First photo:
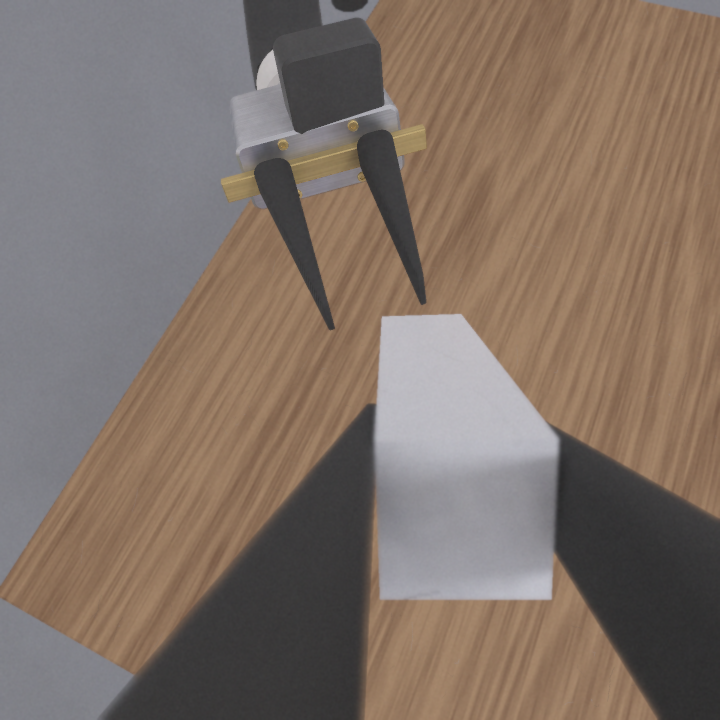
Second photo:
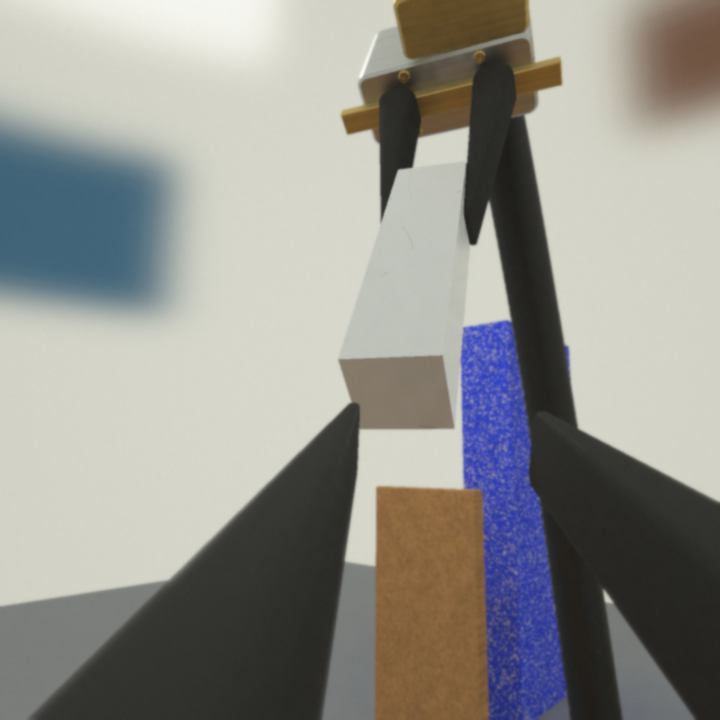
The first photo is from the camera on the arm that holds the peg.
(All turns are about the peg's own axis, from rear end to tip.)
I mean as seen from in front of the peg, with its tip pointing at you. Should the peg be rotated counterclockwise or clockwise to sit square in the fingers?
Counterclockwise

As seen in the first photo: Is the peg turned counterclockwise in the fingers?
Yes

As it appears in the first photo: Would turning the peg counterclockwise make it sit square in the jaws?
No
